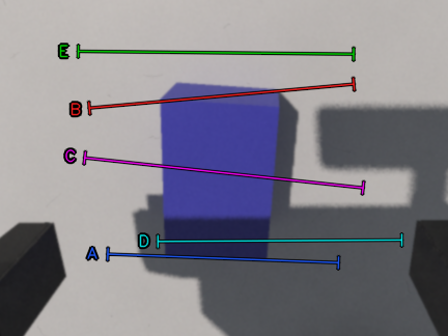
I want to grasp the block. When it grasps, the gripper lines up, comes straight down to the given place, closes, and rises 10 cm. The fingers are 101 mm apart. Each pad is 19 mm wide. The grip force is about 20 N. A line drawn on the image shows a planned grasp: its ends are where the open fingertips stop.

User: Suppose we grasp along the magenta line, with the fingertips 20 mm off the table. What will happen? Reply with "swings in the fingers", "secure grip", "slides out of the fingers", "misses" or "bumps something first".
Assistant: secure grip
